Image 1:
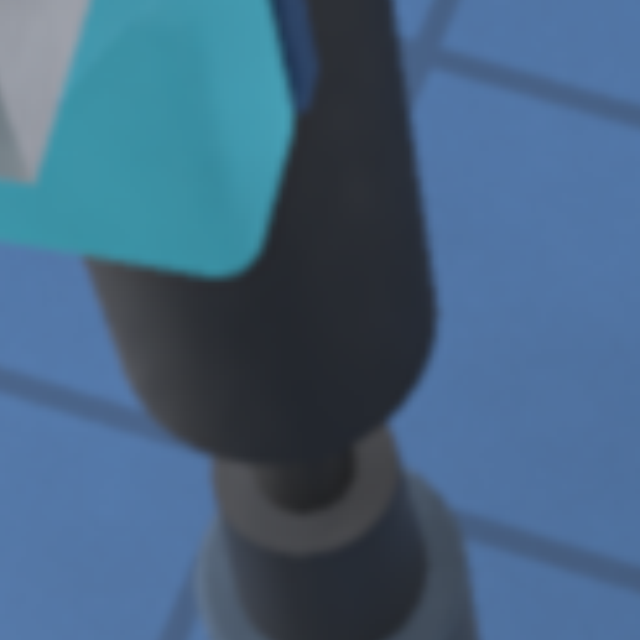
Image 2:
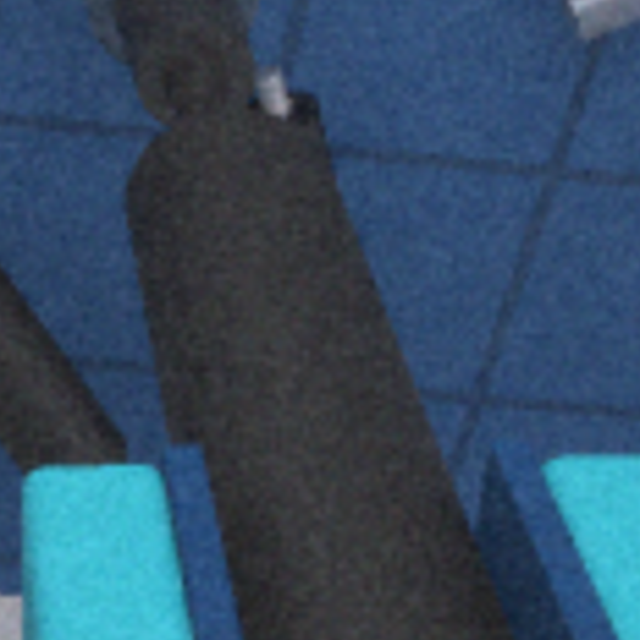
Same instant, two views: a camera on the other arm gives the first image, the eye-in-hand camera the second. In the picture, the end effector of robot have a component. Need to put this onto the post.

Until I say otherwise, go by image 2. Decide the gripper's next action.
It's lined up and straight, so guide it straight on.
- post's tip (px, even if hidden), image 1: x=285, y=388
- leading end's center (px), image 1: x=278, y=321
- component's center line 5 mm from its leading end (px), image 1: x=266, y=275
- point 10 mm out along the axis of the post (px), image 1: x=263, y=300
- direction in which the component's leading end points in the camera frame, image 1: [0.02, 0.41, 0.91]
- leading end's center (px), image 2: x=227, y=194
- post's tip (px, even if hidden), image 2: x=213, y=137
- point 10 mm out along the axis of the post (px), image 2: x=232, y=204
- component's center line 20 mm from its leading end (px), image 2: x=272, y=351
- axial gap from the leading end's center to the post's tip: 8 mm
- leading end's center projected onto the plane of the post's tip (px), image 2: x=213, y=143
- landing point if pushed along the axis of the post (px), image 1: x=294, y=389

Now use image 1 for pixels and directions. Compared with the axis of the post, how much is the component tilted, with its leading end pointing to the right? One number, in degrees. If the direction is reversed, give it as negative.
0

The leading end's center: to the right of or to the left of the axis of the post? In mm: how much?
0 mm
